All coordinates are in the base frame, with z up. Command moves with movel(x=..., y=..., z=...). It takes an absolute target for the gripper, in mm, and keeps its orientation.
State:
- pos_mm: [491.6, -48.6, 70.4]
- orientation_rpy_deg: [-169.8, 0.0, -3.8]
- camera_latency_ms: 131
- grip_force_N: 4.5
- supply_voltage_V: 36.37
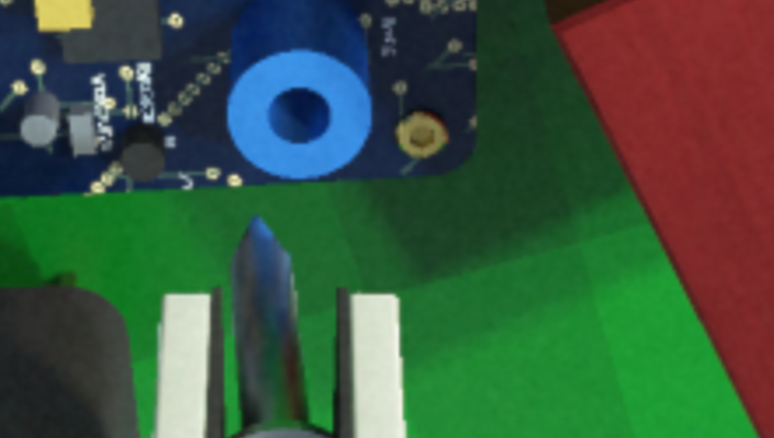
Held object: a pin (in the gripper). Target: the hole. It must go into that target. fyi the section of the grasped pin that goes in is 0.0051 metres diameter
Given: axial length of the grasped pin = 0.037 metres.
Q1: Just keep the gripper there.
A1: movel(x=491.6, y=-48.6, z=70.4)
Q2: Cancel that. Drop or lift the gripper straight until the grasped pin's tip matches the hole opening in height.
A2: movel(x=491.6, y=-48.6, z=56.0)
